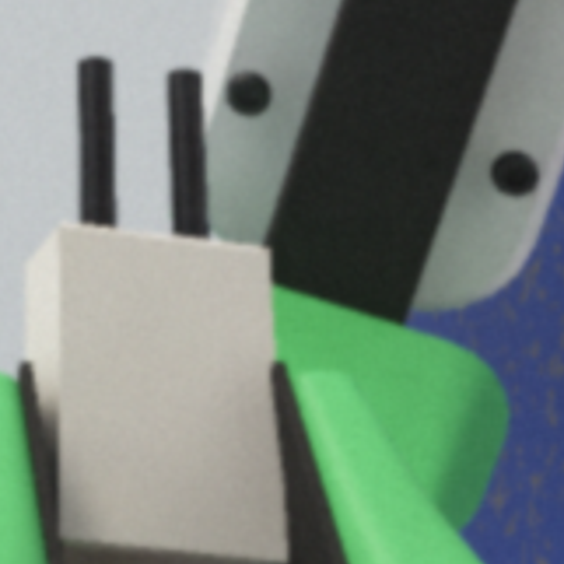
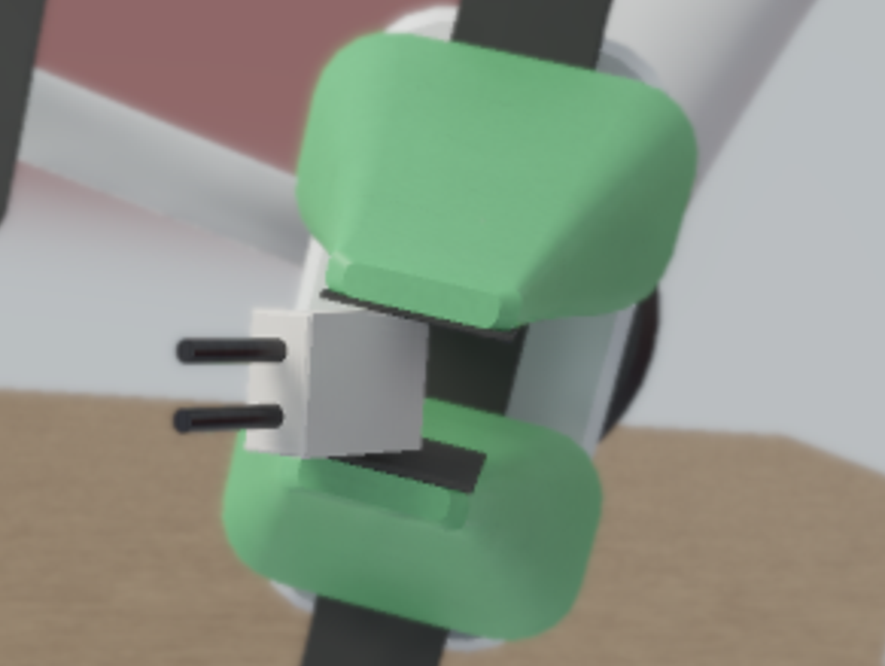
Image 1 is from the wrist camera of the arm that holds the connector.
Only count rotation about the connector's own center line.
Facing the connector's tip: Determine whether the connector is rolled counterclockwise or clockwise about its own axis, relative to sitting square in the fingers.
counterclockwise
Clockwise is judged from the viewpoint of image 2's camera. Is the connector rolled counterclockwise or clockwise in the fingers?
counterclockwise
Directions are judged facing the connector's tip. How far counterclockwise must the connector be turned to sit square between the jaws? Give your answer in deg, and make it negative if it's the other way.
-9
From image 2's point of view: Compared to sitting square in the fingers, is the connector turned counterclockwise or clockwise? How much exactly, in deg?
9 deg counterclockwise
